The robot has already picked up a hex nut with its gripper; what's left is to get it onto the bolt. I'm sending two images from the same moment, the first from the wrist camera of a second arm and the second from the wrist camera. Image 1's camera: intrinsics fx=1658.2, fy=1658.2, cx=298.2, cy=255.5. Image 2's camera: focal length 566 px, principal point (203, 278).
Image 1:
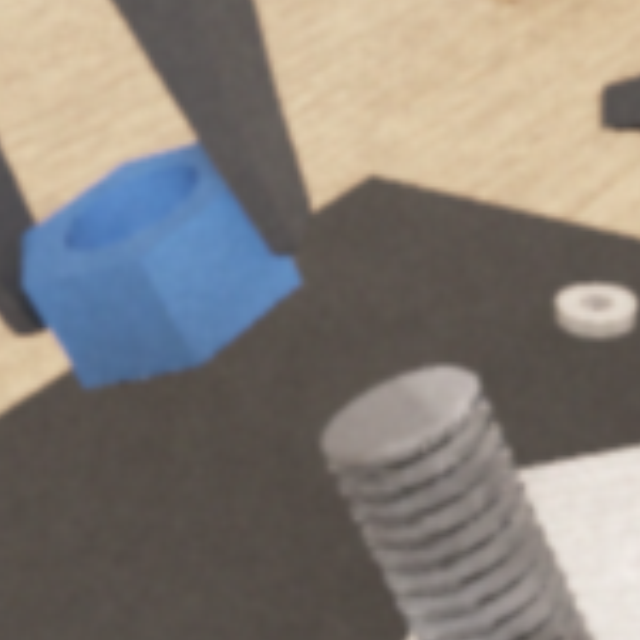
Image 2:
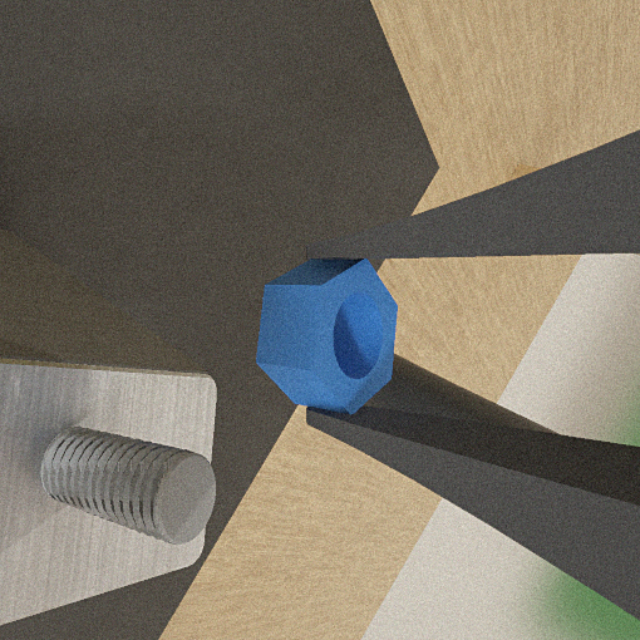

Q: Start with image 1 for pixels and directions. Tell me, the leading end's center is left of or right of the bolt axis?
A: Left

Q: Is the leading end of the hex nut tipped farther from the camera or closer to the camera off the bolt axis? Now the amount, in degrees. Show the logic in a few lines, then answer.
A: If it were straight, the hex nut would be seen about 75° from end-on
It's seen about 66° from end-on
Its back end leans 75 - 66 = 9° closer to the camera, so its leading end points farther from the camera
Final answer: 9° farther

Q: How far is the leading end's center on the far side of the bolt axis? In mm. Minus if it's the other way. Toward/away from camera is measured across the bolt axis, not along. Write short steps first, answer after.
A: Image 1: leading end at (187, 308), bolt at (396, 408)
Image 2: leading end at (301, 330), bolt at (190, 498)
Let g be the gap along the axis, d the offset away from image 1's camera, and s the offset to the right in image 1
s ≈ -14.4 mm
In image 1 it looks 19.7 mm out along the axis: 0.93 g + 0.36 d + 0.02 s = 19.7
In image 2 it looks -36.8 mm across the axis (down is positive): -0.77 d + 0.64 s = -36.8
Solving: g = 7.6 mm, d = 35.8 mm
Final answer: 35.8
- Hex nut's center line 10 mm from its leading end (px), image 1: (146, 234)
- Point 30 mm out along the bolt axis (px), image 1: (257, 113)
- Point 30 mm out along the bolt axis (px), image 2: (349, 544)
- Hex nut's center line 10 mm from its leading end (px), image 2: (342, 334)
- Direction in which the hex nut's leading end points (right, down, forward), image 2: [-0.66, 0.00, 0.75]
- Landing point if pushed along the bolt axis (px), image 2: (271, 329)
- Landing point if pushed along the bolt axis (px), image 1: (215, 365)

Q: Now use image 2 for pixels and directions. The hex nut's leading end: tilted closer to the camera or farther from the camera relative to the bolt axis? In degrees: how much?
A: 8° farther

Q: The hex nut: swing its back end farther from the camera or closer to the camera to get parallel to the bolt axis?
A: Farther
